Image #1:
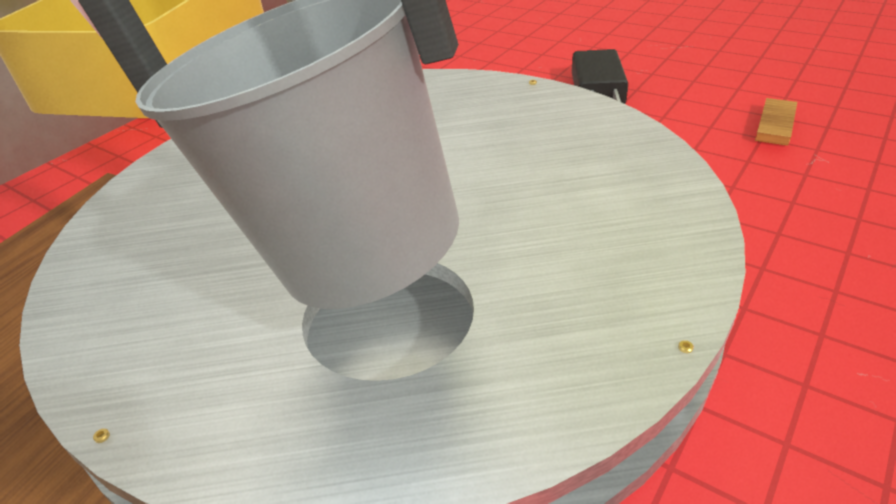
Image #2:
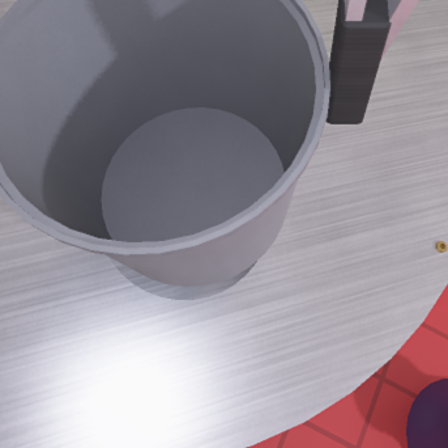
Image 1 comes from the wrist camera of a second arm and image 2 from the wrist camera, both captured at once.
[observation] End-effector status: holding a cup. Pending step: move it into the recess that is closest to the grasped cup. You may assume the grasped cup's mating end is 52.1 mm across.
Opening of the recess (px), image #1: (387, 311)
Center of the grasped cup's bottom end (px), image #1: (370, 243)
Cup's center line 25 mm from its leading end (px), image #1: (334, 167)
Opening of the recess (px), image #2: (186, 214)
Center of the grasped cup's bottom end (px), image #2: (194, 190)
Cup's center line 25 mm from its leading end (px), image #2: (180, 154)
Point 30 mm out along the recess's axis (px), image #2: (195, 181)
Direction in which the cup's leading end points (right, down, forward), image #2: [0.00, 0.40, 0.92]
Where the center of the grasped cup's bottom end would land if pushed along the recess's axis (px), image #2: (185, 221)
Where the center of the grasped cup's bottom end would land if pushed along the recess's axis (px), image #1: (385, 317)

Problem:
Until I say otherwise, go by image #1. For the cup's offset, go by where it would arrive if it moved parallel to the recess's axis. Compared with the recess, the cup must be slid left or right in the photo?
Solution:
Right

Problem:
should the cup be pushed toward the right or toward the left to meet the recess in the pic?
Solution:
toward the right

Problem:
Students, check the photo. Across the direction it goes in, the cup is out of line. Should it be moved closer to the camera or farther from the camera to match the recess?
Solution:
Farther

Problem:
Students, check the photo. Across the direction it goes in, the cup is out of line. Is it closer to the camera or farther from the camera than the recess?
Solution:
Closer

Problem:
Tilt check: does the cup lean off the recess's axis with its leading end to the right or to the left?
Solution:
Right

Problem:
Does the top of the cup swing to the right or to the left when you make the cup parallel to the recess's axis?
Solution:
Right

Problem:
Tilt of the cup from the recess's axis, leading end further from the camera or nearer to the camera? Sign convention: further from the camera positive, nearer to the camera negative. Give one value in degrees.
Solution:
-5

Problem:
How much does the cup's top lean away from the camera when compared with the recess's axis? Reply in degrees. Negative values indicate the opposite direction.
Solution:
5

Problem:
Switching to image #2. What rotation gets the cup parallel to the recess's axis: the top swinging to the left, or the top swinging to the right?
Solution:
Right

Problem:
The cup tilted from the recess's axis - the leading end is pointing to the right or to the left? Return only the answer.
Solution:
Right
